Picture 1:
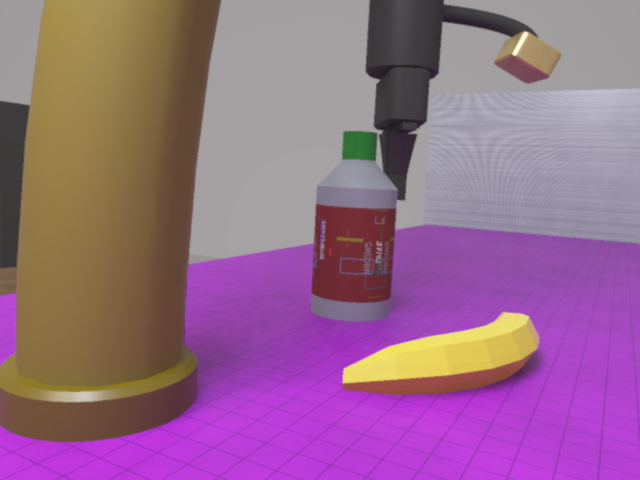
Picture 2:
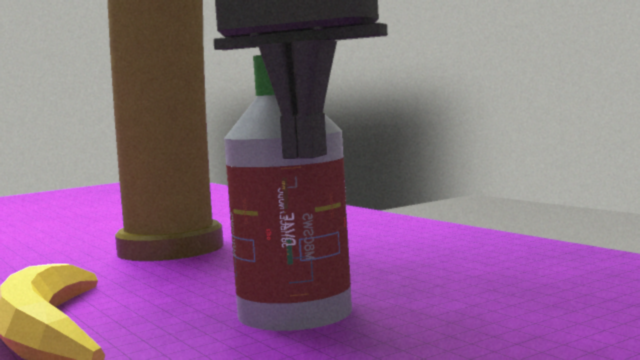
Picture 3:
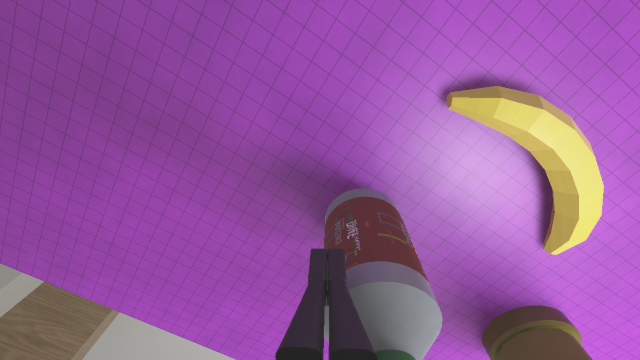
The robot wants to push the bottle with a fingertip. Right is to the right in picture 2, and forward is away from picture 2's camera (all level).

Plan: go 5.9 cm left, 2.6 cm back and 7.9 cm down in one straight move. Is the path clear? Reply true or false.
true
